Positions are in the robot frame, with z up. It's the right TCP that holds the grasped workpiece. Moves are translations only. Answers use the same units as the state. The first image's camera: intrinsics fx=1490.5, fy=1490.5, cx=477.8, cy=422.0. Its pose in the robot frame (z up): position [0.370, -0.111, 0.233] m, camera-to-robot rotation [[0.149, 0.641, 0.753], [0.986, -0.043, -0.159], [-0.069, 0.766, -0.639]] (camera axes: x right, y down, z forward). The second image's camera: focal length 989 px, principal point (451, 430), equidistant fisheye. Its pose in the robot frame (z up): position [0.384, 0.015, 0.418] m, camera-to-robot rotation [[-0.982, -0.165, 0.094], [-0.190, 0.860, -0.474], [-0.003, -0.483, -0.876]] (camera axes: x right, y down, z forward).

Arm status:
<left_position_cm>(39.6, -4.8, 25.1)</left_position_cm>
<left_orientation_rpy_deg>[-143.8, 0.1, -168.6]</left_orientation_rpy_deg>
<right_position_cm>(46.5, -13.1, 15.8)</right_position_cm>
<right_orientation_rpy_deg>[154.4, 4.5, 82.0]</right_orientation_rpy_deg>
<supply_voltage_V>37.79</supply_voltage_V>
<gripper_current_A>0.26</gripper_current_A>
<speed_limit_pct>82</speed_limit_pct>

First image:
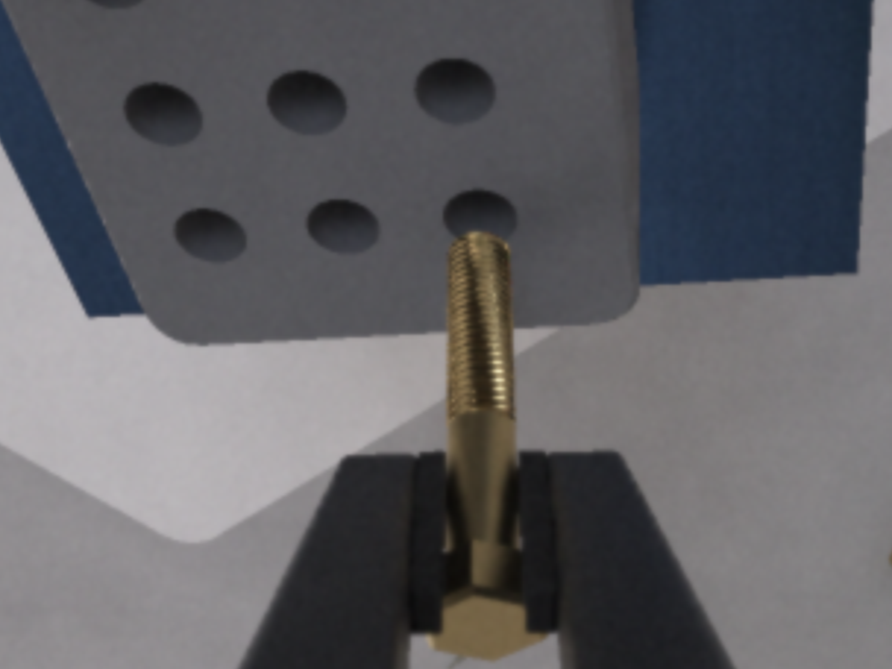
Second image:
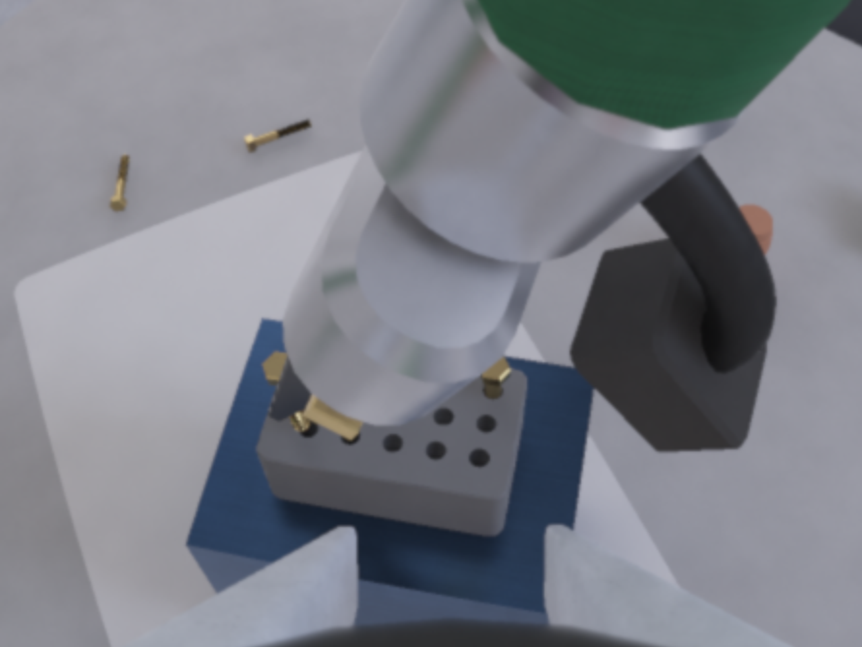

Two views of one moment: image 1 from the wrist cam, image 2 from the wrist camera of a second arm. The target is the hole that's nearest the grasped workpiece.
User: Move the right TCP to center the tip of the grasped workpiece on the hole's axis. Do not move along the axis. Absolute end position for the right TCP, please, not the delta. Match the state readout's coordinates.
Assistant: (46.3, -13.1, 15.8)
